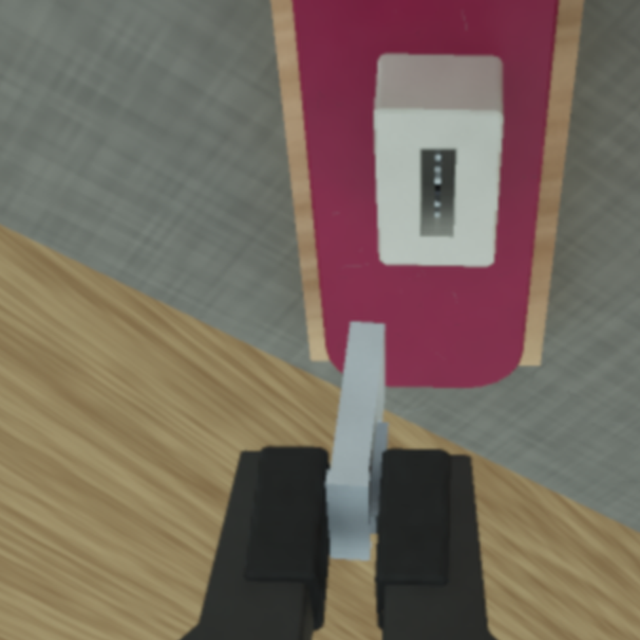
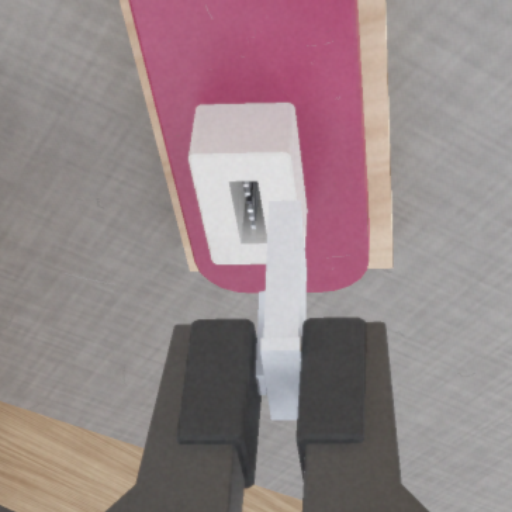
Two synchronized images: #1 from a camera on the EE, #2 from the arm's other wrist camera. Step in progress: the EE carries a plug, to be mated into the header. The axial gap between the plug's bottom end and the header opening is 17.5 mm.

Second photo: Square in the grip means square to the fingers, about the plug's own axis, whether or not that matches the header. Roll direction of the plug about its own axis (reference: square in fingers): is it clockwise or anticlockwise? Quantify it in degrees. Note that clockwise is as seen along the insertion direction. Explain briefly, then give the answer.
Across its tip, its midline runs from (273, 235) to (303, 234)
Square in the fingers, that would run from (273, 235) to (303, 233)
So it's rolled about 2° clockwise
So: 2° clockwise

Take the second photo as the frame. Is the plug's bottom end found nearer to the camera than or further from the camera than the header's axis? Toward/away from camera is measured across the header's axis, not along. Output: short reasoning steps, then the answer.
The second photo: tip at (288, 234), header at (249, 213)
The first photo: tip at (368, 359), header at (437, 194)
Let g be the gap along the axis, d the offset away from the second photo's camera, and s the offset to the right in the second photo
s ≈ 6.4 mm
In the second photo it looks 2.4 mm out along the axis: 0.74 g + 0.68 d - 0.02 s = 2.4
In the first photo it looks 22.2 mm out along the axis: 0.65 g - 0.75 d - 0.12 s = 22.2
Solving: g = 17.6 mm, d = -15.4 mm
So: Nearer

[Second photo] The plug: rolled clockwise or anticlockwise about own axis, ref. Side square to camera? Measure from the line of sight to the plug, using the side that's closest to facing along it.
Anticlockwise

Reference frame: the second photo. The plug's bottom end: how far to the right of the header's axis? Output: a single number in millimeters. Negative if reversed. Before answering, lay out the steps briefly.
Tip at (288, 234), header at (249, 213)
Gap along the axis ≈ 17.5 mm
Pushed straight in, it lands at (294, 151)
Its miss has a component of 39.6 px to the right
Scale that way ≈ 6.18 px/mm
Offset = 39.6 / 6.18 = 6.4 mm
So: 6.4

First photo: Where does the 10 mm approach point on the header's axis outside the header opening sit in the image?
(436, 245)

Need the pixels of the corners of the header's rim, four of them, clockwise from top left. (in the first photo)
(419, 148), (456, 149), (454, 237), (419, 236)

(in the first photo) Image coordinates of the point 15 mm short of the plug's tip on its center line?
(358, 446)

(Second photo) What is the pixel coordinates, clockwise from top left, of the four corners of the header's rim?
(228, 181), (258, 180), (268, 243), (240, 243)

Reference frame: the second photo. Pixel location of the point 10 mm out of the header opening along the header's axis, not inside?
(244, 258)

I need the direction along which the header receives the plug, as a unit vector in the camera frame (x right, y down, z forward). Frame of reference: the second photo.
[0.02, -0.81, 0.58]

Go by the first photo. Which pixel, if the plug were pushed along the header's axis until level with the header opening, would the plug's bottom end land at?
(374, 268)
